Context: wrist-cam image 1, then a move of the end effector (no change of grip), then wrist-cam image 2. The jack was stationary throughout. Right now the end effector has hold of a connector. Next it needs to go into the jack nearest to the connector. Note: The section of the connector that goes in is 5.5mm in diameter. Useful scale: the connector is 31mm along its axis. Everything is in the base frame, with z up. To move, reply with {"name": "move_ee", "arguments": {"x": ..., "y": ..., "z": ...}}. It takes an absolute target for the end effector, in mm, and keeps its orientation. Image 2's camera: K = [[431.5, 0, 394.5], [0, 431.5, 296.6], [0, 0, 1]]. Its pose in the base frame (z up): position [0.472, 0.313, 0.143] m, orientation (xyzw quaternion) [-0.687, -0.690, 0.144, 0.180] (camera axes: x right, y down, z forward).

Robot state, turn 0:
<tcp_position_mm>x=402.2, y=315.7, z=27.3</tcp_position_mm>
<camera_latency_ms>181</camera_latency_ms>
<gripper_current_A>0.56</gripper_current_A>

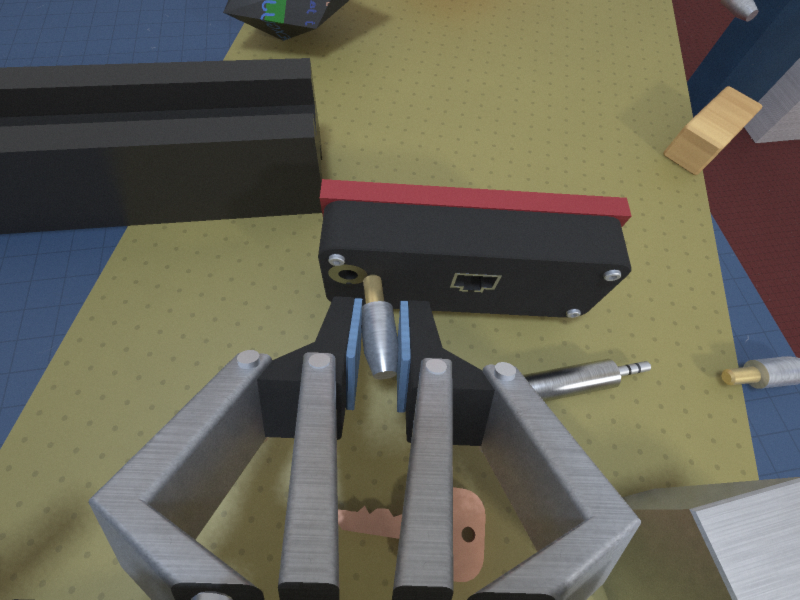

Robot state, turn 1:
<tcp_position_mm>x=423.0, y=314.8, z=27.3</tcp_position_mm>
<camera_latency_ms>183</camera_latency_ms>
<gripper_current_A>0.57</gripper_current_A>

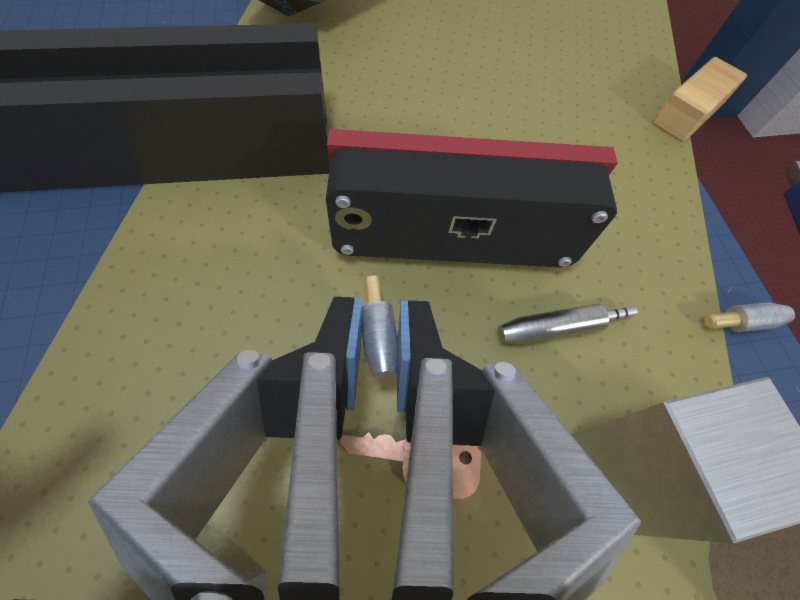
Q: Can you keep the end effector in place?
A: {"name": "move_ee", "arguments": {"x": 423.0, "y": 314.8, "z": 27.3}}

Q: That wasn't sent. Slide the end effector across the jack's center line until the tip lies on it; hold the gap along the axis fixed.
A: {"name": "move_ee", "arguments": {"x": 422.7, "y": 307.6, "z": 27.7}}
